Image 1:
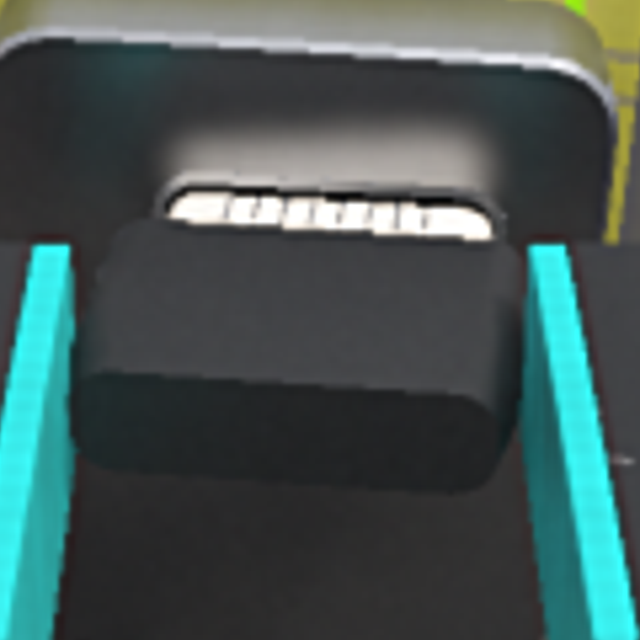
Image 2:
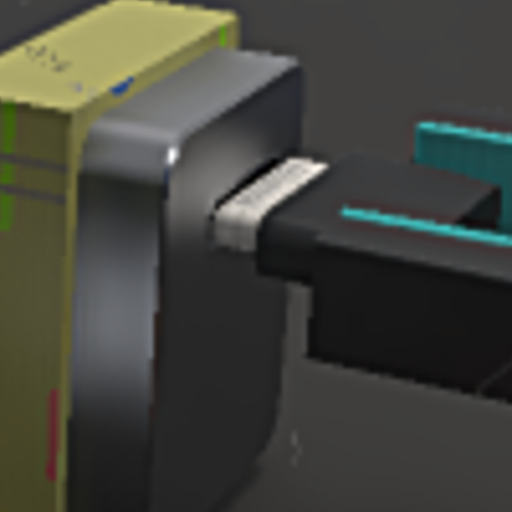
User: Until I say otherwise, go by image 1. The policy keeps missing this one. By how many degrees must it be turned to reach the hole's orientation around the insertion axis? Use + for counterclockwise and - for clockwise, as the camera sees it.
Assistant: -3°
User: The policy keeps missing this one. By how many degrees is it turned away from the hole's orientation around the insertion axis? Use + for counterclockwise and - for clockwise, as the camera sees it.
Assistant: 3°
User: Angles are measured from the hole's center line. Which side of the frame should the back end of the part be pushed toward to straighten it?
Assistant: Right
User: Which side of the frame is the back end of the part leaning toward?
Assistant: Left
